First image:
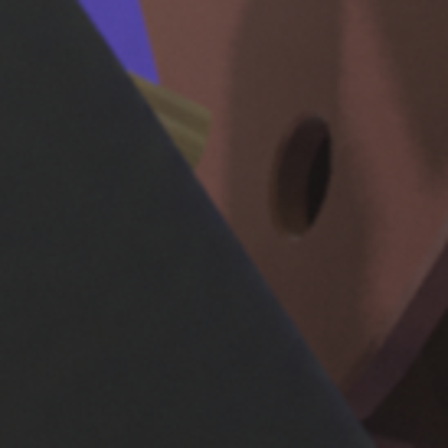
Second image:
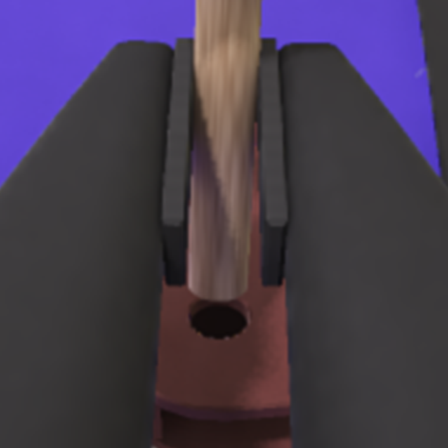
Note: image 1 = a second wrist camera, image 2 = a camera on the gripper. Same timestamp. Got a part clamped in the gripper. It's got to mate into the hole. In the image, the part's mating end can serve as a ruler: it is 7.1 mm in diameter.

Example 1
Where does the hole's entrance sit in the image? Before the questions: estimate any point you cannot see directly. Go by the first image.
[299, 173]
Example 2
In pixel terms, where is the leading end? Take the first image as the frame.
[185, 162]
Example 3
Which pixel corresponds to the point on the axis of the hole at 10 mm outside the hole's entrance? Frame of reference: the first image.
[152, 129]
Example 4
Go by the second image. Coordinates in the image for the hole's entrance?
[219, 314]
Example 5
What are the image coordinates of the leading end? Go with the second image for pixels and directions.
[218, 284]
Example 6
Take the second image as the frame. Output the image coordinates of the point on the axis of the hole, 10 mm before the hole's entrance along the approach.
[220, 262]
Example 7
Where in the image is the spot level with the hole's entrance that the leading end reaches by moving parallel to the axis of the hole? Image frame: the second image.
[217, 325]
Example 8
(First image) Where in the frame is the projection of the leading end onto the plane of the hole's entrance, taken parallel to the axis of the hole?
[303, 198]
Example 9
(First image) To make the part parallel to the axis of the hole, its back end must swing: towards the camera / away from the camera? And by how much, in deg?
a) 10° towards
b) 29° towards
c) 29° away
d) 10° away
a
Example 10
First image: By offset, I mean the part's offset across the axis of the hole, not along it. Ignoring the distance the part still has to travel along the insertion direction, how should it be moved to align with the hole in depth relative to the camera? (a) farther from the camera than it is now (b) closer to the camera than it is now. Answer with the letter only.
a
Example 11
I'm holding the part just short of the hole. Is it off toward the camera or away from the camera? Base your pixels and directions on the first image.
It's off toward the camera.
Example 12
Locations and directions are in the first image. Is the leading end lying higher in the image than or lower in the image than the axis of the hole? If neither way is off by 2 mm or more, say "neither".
neither
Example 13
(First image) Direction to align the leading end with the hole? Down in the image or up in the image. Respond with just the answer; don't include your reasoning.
Up
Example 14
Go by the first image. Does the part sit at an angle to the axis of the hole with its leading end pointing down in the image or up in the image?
Down
